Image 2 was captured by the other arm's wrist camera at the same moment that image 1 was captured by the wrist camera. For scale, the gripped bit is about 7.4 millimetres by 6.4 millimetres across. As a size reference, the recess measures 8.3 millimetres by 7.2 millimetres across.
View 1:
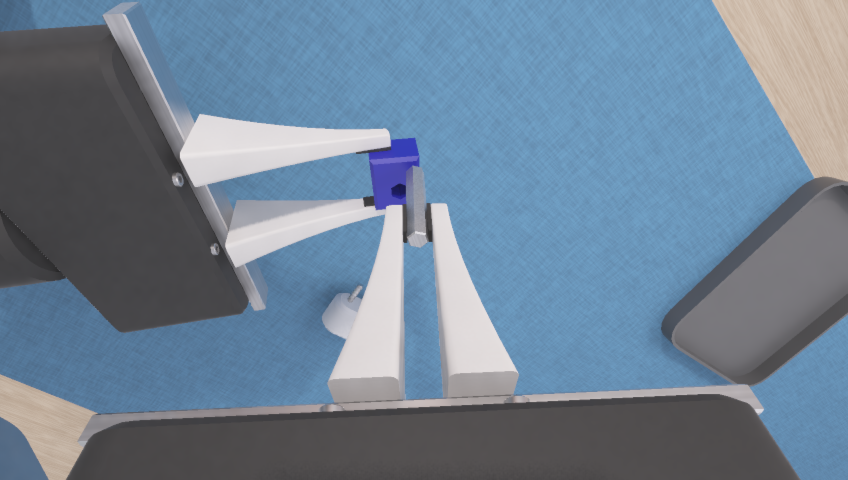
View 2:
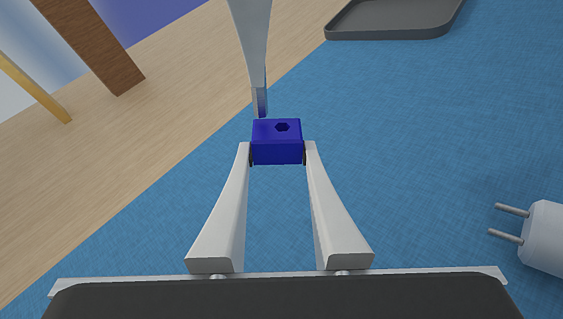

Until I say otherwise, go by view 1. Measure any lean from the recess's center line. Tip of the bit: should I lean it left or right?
Left.
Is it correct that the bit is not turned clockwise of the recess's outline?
Yes
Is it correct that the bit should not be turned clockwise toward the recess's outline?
No
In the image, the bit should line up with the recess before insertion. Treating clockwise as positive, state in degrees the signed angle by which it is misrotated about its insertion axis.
-13°
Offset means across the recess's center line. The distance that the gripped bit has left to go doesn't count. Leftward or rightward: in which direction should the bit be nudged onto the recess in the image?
Leftward
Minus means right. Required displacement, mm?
7.3 mm
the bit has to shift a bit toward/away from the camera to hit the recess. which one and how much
away, 10.0 mm
